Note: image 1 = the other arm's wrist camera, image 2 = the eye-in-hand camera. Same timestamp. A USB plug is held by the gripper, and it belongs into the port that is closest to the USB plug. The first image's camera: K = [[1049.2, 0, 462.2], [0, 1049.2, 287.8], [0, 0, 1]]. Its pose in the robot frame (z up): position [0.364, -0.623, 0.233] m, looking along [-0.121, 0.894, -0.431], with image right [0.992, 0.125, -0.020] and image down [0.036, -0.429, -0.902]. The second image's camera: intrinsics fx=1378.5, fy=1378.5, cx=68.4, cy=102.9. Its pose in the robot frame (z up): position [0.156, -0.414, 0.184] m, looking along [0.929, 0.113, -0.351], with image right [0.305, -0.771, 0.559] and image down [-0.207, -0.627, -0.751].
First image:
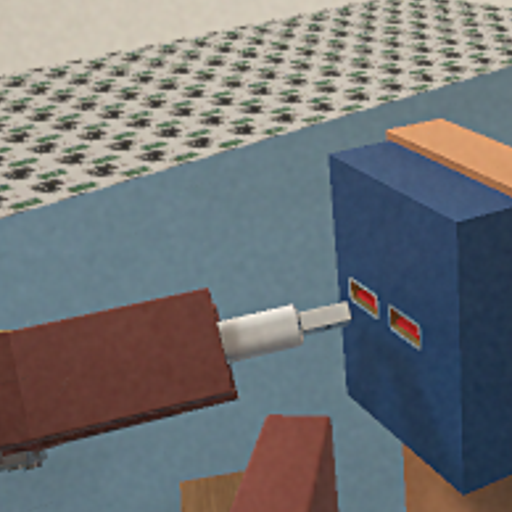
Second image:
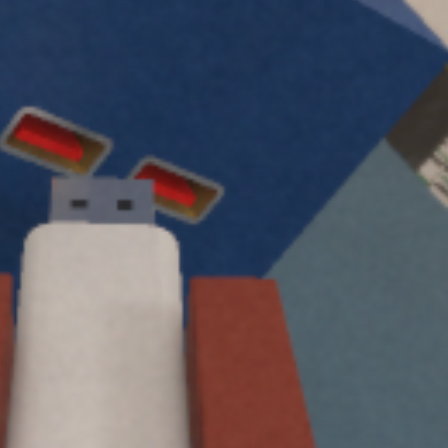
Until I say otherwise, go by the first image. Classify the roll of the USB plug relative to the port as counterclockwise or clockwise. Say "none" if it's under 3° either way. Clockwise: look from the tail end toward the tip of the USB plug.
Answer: Counterclockwise
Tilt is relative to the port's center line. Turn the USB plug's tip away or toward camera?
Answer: away
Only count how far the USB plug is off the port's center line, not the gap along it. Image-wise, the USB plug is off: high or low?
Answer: Low
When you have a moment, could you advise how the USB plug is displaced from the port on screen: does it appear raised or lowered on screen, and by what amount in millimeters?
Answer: Lowered, 2.5 mm
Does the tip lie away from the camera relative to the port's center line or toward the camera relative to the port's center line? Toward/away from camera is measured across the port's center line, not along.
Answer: Toward
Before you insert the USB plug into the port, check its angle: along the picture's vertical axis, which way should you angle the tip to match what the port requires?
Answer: Up
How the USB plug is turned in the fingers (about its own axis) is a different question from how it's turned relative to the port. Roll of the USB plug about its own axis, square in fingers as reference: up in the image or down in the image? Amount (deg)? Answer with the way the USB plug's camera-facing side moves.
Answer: 0°
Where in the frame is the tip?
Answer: [348, 313]
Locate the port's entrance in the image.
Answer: [363, 298]
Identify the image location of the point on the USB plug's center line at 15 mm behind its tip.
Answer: [286, 328]
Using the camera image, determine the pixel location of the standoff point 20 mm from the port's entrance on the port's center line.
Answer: [289, 320]
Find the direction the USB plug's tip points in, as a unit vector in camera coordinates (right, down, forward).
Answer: [0.95, -0.23, 0.20]
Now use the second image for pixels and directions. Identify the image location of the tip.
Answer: [102, 192]
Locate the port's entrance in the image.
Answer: [55, 144]
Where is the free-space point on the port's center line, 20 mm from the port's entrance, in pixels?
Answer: [106, 252]
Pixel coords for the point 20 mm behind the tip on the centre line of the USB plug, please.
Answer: [100, 299]
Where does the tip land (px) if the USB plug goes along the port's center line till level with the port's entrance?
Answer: [85, 157]
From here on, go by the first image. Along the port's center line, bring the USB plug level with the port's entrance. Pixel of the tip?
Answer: [373, 305]
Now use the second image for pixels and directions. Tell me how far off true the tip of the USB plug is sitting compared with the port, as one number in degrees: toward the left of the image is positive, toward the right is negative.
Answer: -15°
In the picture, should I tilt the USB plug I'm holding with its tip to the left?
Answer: Yes
